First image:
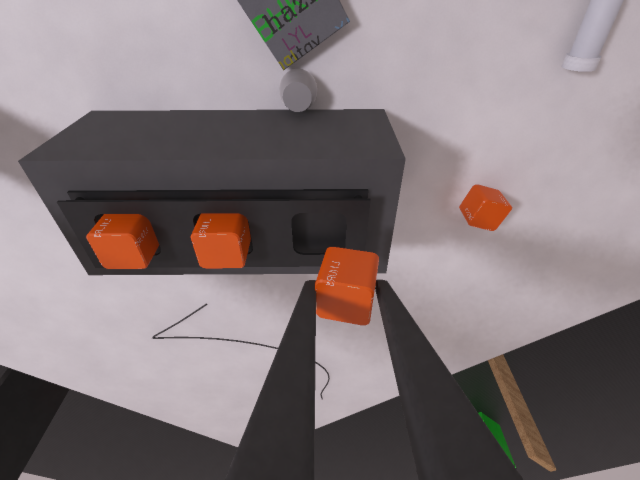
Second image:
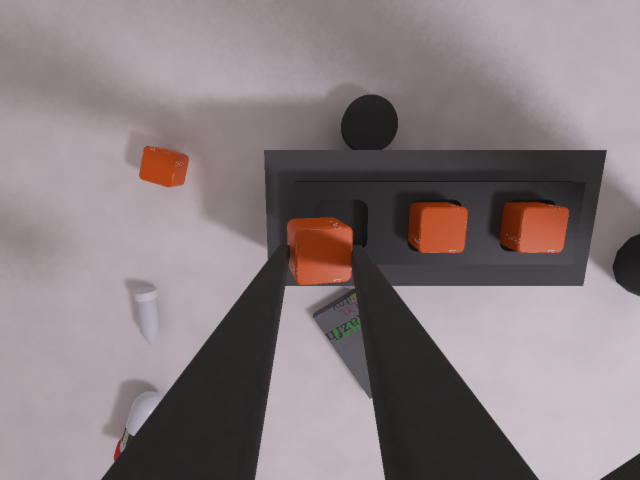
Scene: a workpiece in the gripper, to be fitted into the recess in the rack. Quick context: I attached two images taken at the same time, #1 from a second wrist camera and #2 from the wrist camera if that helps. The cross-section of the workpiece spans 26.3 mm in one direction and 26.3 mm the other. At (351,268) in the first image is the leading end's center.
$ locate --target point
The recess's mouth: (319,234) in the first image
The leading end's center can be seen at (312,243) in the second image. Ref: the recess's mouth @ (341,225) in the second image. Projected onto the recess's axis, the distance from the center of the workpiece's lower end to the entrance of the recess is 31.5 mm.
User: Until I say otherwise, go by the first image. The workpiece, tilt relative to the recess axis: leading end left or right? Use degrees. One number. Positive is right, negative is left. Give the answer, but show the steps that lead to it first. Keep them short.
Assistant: Leading end at (351,268)
20 mm back along its center line: (344,297)
If it were straight, that would be at (354,298)
The difference has a component of 9.8 px left
At about 2.15 px/mm, that's 9.8 / 2.15 = 4.6 mm
Its rear end leans asin(4.6 / 20) = 13° that way, so its leading end points right
=> +13
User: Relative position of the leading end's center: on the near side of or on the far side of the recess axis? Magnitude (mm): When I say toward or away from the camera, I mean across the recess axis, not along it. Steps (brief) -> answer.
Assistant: Leading end at (351,268), recess at (319,234)
Gap along the axis ≈ 31.5 mm
Pushed straight in, it lands at (347,230)
Its miss has a component of 3.0 px to the near side
Scale that way ≈ 1.34 px/mm
Offset = 3.0 / 1.34 = 2.2 mm
=> 2.2 mm to the near side
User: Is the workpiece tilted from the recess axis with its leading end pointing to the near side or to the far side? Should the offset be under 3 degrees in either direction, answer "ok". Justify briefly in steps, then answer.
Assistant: If it were straight, the workpiece would be seen about 45° from end-on
It's seen about 43° from end-on
Its rear end leans 45 - 43 = 2° to the near side, so its leading end points to the far side
=> ok
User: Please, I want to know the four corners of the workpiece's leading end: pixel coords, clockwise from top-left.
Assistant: (328,246), (378,253), (373,288), (327,281)
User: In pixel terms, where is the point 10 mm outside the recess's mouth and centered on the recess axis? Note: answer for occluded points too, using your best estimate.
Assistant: (319,245)
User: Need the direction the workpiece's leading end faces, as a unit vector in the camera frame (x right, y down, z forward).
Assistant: [0.23, -0.61, 0.76]
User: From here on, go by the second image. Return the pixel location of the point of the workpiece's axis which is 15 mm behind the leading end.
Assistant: (319,250)
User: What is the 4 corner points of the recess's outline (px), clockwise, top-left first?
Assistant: (314,199), (368,199), (366,251), (315,251)
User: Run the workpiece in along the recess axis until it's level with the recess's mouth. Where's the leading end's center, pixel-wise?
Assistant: (313,231)
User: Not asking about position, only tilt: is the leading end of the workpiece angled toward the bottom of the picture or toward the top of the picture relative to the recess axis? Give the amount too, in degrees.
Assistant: 1 degree up
